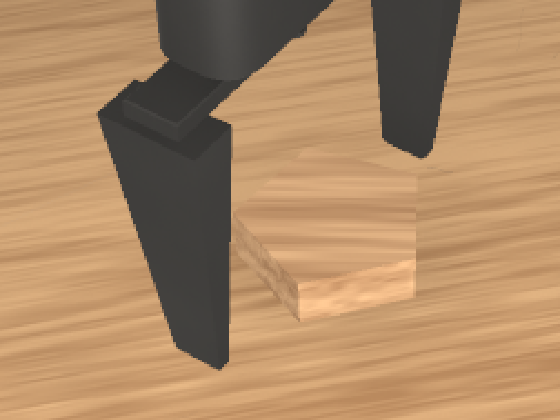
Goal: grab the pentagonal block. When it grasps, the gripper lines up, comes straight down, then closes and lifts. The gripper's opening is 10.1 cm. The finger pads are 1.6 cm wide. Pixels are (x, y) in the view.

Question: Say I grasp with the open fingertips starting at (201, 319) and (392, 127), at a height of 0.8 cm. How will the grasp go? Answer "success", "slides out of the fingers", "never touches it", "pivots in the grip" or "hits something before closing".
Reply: success
